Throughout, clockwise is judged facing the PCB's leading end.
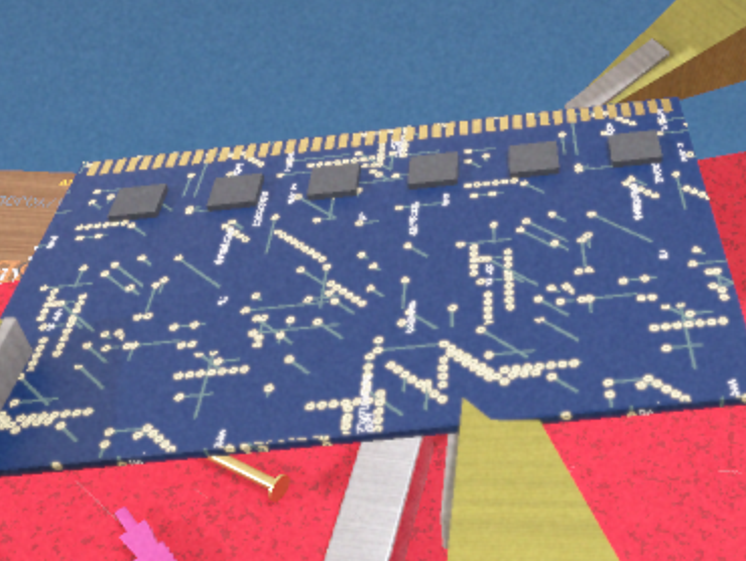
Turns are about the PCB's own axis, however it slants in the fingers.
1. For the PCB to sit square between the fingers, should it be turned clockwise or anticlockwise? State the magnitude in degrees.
Anticlockwise, 7°
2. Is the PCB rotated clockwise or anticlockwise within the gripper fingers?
Clockwise
